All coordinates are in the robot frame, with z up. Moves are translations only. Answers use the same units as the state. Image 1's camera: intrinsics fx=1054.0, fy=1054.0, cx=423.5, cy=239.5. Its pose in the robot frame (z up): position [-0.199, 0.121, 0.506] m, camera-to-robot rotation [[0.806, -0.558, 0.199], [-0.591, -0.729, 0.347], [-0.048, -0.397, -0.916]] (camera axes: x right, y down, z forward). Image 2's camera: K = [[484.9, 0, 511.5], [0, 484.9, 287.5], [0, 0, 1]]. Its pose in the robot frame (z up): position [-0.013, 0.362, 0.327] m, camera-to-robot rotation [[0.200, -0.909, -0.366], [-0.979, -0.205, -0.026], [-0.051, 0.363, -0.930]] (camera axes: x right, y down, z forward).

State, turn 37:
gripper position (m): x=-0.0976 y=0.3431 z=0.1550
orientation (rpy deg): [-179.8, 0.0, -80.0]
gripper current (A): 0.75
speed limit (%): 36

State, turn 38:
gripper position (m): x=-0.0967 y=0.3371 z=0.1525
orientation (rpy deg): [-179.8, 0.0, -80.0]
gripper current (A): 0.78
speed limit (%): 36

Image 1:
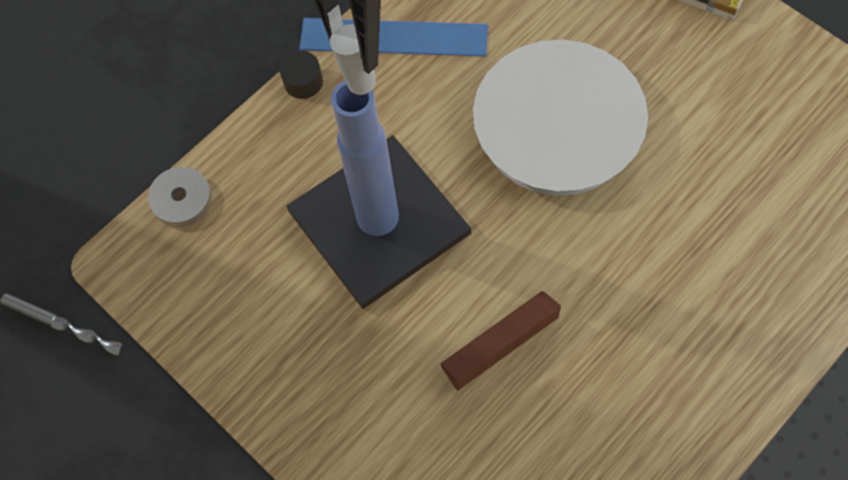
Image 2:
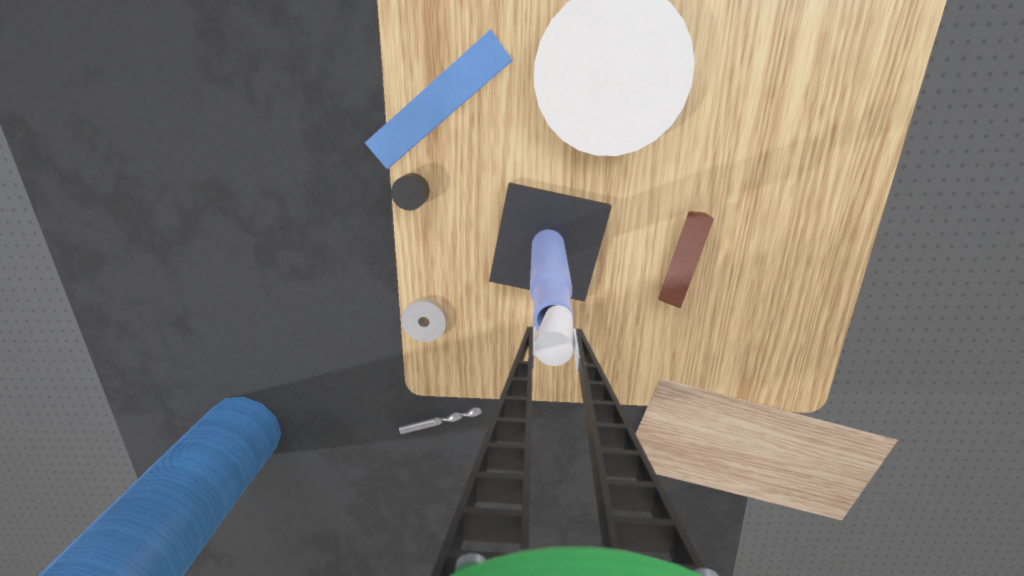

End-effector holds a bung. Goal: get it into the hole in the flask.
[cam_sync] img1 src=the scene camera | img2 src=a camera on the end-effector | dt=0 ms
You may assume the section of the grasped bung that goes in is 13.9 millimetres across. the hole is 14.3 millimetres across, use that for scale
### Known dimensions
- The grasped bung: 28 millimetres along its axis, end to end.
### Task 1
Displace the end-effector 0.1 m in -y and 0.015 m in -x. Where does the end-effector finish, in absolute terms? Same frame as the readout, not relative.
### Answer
x=-0.1117 y=0.2371 z=0.1525

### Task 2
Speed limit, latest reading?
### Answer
36%

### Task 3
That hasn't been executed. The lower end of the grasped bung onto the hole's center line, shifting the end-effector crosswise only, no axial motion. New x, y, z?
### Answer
x=-0.1017 y=0.3383 z=0.1525
